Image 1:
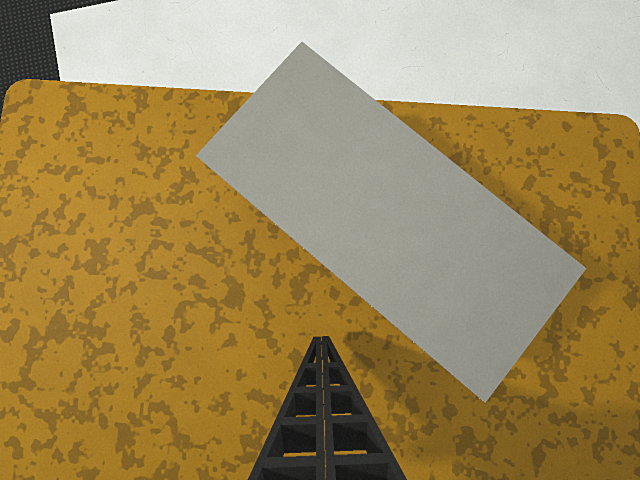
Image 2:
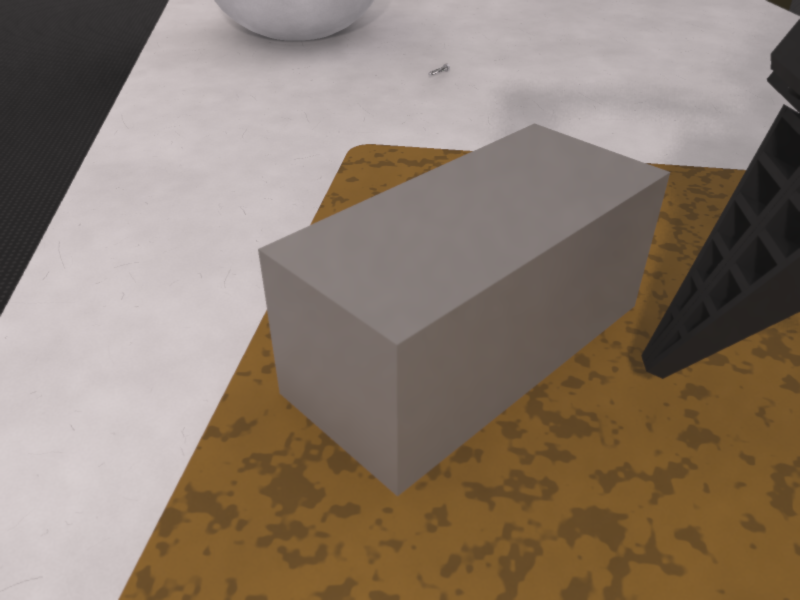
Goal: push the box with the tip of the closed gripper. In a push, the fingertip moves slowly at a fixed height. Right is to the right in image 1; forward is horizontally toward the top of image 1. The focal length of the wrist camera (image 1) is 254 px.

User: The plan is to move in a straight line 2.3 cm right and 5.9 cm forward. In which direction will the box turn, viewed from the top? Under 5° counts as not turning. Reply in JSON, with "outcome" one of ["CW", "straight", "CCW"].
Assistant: {"outcome": "straight"}

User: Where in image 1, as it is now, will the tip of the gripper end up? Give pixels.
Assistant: [363, 230]

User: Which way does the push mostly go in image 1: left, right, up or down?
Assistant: up

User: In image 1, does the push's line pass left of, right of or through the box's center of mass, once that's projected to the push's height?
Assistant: Through it
